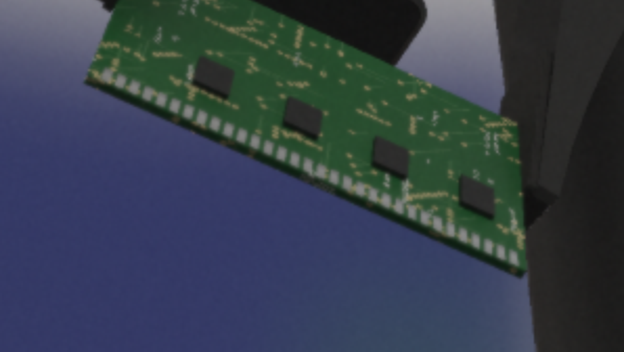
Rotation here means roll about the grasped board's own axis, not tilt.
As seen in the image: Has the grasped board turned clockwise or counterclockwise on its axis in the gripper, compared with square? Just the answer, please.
counterclockwise
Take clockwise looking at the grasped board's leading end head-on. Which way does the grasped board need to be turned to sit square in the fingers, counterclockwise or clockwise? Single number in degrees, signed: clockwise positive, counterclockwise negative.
7
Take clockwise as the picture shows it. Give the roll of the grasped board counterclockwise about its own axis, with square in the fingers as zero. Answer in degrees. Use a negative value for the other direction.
7
